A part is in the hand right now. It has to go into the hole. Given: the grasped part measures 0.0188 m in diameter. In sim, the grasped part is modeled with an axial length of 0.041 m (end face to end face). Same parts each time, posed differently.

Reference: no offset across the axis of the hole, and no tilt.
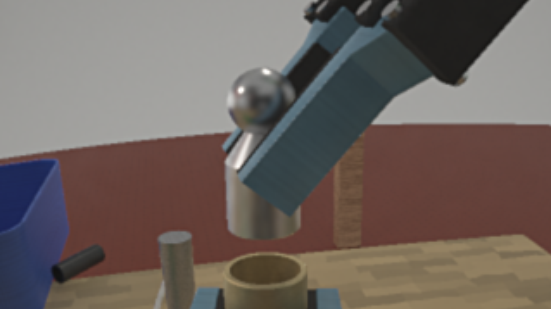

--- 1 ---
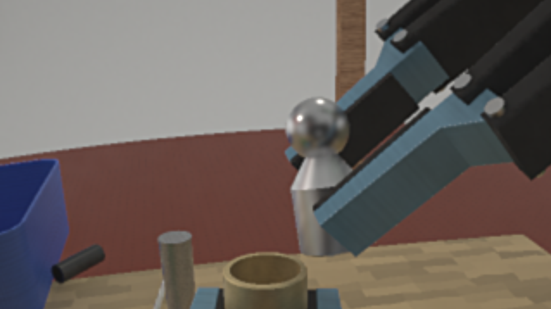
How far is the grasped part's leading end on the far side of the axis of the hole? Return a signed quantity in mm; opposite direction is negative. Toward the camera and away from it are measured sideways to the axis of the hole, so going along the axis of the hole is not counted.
5.1
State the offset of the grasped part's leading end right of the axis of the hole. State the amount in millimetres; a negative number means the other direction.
18.7

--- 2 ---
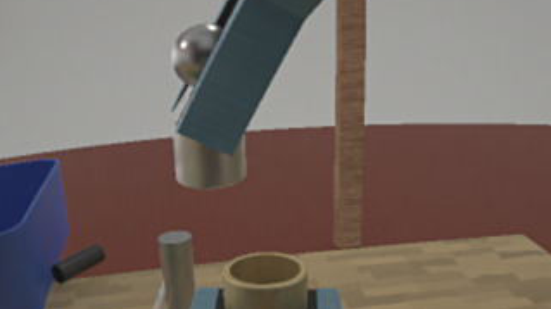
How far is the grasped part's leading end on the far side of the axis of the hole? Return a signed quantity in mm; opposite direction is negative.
10.7
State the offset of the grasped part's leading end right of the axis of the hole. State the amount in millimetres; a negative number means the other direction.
-13.4

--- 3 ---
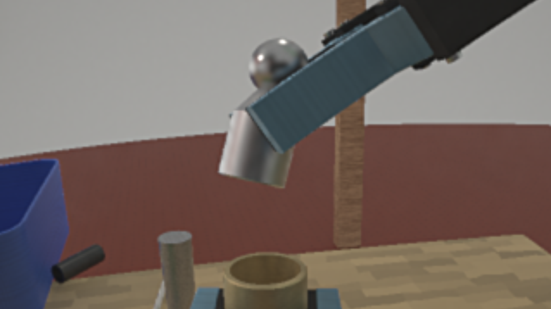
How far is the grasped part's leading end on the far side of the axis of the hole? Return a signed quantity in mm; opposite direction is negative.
14.5
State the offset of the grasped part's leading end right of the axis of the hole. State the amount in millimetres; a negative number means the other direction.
-3.2

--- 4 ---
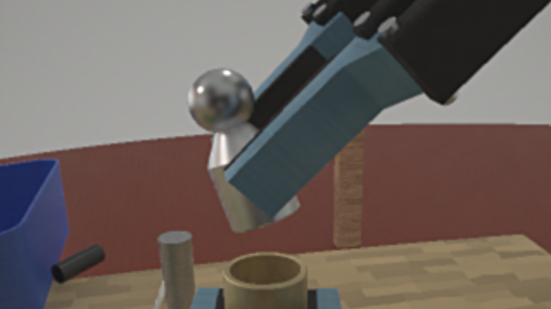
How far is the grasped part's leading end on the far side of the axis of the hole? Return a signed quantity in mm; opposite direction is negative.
2.0
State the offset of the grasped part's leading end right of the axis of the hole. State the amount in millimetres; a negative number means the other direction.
0.6

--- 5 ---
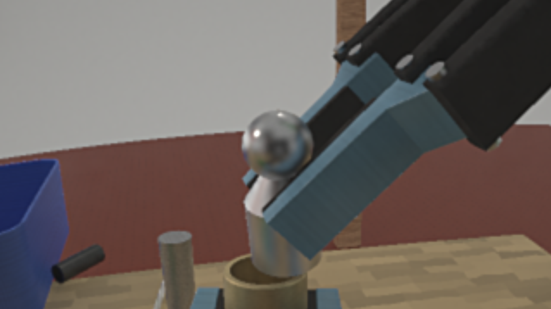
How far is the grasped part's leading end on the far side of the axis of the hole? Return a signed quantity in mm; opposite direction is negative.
0.8
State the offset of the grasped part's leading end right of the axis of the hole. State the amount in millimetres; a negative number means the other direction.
5.8

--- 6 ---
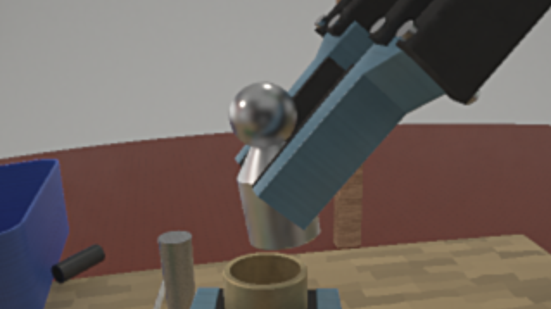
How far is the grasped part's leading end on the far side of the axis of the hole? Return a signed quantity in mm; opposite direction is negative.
1.5
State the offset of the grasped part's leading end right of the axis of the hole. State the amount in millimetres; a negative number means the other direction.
5.5

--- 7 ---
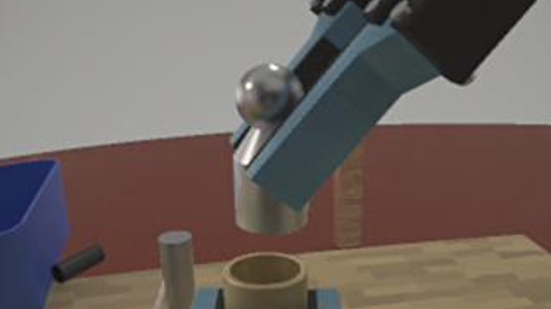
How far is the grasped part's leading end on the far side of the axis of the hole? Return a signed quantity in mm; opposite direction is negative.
1.9
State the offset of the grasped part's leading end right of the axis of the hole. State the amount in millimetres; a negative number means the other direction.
2.0
